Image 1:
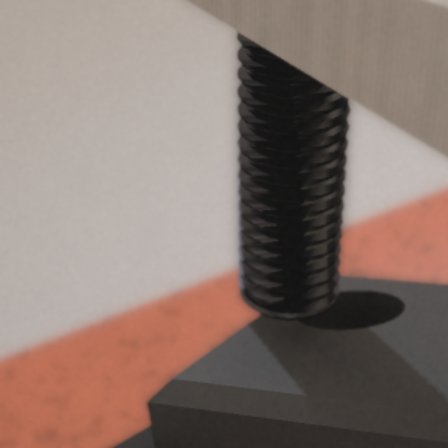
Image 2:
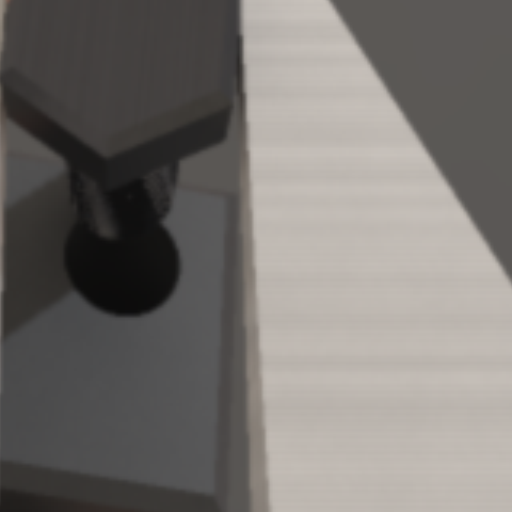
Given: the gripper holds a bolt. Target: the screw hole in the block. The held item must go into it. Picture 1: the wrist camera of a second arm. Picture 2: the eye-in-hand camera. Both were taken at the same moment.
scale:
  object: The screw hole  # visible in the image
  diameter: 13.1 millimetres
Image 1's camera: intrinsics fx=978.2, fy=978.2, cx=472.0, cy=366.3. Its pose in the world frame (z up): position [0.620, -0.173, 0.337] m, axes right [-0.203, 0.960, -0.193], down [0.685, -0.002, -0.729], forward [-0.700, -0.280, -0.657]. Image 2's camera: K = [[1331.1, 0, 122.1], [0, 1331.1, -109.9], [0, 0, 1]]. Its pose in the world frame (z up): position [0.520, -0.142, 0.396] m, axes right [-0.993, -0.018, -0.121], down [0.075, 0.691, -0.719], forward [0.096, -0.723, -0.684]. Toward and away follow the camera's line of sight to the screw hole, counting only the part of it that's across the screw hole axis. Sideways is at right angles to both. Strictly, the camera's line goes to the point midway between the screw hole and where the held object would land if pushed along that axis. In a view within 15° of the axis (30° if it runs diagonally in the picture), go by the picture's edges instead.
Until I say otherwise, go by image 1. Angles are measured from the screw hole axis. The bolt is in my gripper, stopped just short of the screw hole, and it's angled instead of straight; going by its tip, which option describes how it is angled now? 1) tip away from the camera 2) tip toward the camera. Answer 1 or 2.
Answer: 1
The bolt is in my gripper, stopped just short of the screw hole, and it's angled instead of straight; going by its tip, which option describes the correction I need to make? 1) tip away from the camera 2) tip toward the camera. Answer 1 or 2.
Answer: 2
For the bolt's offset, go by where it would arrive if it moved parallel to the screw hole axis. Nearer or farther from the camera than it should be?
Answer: farther
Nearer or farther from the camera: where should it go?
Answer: nearer
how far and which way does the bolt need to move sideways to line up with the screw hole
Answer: 7.0 mm right
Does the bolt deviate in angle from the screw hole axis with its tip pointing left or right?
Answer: left
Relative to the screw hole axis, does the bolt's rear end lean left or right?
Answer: right
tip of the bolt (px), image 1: (288, 293)
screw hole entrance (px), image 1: (350, 309)
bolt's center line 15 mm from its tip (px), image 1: (292, 181)
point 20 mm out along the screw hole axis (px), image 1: (336, 139)
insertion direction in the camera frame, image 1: [0.03, 0.91, 0.41]
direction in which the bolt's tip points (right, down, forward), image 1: [-0.14, 0.77, 0.62]
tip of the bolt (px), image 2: (122, 189)
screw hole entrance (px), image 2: (122, 259)
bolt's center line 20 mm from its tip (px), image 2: (122, 133)
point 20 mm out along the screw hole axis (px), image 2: (165, 171)
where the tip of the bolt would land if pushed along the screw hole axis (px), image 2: (119, 196)
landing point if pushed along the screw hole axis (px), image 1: (290, 307)
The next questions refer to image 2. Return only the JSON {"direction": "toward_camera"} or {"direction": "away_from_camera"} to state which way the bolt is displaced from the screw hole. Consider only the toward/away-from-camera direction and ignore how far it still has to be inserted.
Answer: {"direction": "away_from_camera"}
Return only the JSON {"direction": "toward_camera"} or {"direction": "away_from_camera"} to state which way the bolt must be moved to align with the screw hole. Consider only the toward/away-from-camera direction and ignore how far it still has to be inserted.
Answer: {"direction": "toward_camera"}
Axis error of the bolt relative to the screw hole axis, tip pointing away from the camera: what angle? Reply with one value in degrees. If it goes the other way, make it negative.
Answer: 16
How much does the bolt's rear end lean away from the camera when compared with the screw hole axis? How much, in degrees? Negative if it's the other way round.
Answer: -16
